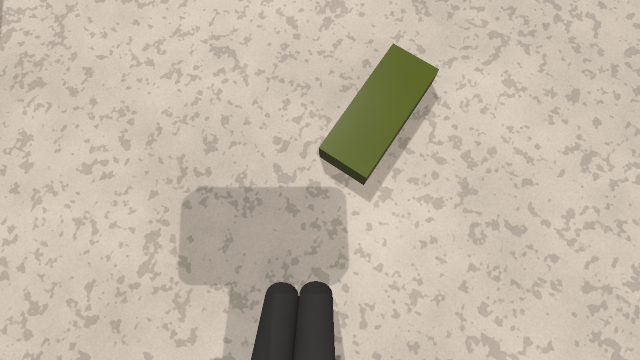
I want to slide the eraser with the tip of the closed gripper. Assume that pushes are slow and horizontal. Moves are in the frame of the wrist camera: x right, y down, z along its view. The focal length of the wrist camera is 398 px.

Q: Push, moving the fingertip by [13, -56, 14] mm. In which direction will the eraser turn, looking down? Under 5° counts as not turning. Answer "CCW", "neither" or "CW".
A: CW
